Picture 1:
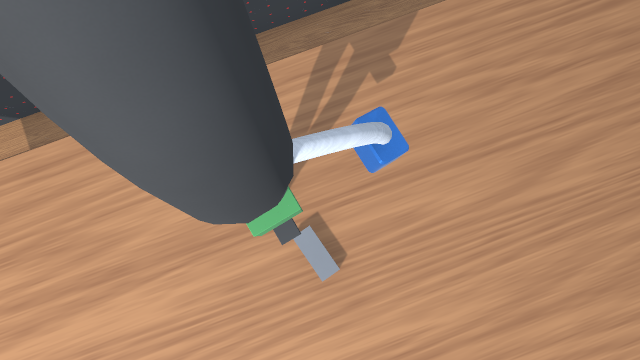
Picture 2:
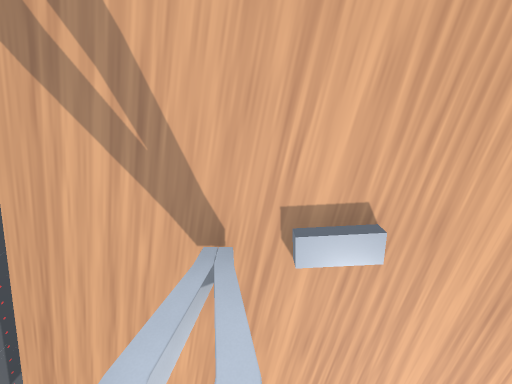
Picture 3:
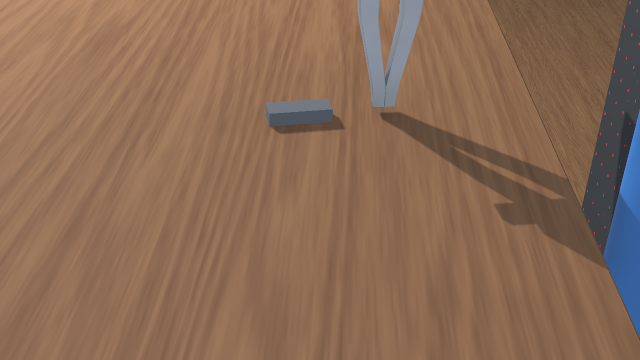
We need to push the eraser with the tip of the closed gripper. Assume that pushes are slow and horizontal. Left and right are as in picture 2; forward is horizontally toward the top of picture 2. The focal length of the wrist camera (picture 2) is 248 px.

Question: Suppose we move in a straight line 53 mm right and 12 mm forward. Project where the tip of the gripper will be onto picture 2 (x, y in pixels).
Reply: [308, 238]

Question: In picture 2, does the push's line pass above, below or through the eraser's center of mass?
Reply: Above it

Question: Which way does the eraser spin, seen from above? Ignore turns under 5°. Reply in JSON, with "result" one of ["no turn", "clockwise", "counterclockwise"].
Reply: {"result": "clockwise"}

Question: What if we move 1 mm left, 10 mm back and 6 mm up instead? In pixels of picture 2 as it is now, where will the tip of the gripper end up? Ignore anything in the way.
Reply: [216, 276]
